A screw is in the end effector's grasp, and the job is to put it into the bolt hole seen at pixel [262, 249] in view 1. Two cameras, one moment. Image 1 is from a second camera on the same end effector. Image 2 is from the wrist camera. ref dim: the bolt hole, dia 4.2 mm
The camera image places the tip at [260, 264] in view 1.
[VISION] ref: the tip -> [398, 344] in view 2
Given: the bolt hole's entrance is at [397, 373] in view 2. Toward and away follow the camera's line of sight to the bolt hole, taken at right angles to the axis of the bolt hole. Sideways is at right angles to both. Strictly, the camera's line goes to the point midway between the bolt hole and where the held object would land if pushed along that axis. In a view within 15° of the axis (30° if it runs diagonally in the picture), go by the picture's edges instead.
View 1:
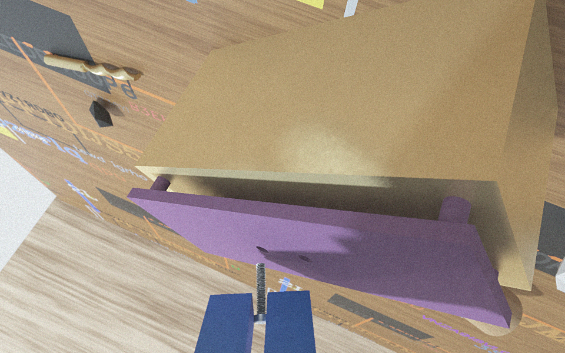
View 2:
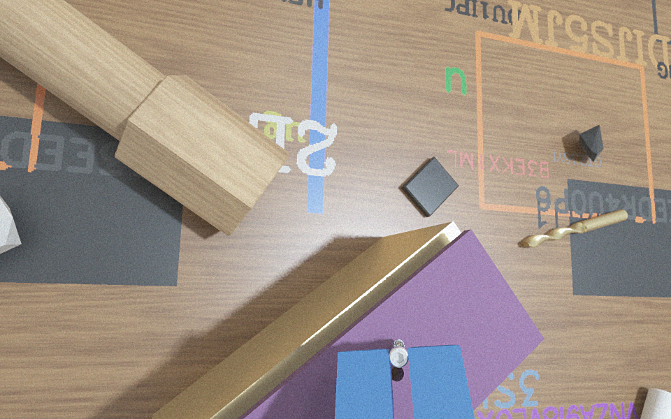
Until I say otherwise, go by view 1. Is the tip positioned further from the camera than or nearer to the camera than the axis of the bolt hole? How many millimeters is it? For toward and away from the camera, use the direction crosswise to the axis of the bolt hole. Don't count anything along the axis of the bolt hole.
further, 8.0 mm
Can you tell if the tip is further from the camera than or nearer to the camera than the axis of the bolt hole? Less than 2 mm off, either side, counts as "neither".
further
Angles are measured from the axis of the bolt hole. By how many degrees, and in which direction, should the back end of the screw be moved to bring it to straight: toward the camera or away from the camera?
6.0°, away from the camera
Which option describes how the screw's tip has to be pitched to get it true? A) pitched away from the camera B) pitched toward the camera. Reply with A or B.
B
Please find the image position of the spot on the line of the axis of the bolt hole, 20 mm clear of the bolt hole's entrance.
[232, 313]
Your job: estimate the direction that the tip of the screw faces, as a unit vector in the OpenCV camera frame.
[-0.04, -0.88, 0.48]
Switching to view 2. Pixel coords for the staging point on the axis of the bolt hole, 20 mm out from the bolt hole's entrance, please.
[433, 389]
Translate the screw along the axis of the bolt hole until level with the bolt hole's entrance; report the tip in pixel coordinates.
[395, 343]
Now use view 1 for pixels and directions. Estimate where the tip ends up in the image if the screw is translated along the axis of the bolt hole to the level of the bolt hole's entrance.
[264, 257]
